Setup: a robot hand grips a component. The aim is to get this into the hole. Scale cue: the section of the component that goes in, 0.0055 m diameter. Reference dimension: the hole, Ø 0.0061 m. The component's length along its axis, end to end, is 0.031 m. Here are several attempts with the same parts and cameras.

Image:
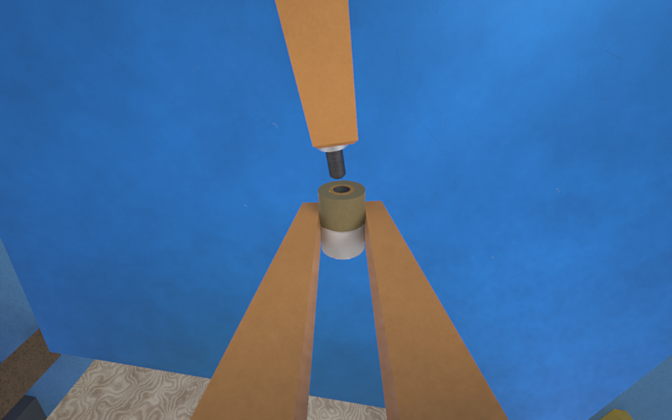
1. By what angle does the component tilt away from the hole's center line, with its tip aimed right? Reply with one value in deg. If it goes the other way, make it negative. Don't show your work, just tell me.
7

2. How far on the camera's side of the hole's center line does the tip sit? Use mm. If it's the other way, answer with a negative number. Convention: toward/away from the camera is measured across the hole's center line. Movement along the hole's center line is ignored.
0.4

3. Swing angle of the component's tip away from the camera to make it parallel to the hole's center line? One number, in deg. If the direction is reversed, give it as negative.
-6

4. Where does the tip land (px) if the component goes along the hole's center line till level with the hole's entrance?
(338, 190)

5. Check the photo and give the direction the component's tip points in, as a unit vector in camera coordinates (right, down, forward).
[0.15, 0.82, 0.55]

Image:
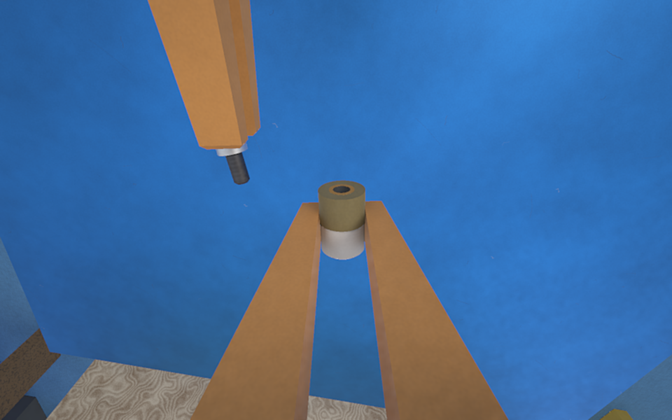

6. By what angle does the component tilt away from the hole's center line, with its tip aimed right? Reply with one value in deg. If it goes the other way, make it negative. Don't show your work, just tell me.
7

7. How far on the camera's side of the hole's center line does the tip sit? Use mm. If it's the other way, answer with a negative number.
-7.9

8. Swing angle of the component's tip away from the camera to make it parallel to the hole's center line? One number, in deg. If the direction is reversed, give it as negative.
4

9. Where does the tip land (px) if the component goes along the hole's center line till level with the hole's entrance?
(244, 189)

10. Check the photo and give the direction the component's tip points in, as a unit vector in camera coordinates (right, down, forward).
[0.16, 0.89, 0.42]
